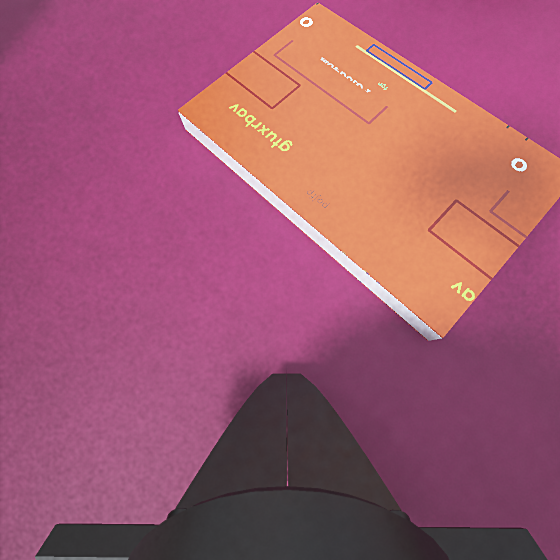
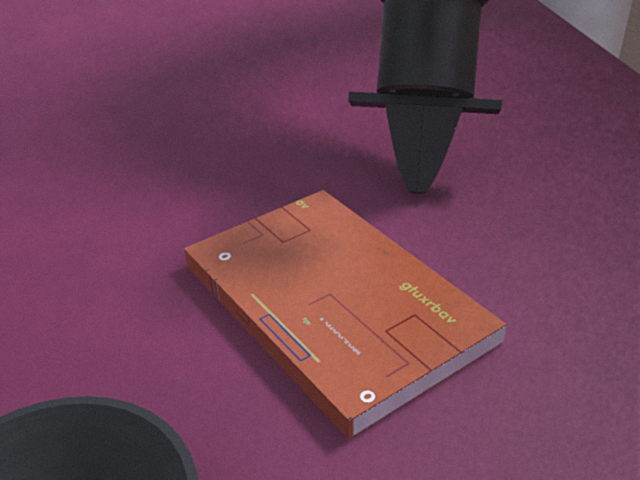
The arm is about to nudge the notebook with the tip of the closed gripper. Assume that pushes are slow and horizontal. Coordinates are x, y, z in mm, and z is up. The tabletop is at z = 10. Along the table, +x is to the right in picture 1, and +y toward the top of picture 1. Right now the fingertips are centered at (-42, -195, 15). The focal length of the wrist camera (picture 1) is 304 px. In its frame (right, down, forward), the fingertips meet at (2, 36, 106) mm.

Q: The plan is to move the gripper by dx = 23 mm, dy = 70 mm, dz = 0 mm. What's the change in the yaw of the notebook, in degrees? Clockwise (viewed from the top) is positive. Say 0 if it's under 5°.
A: 0
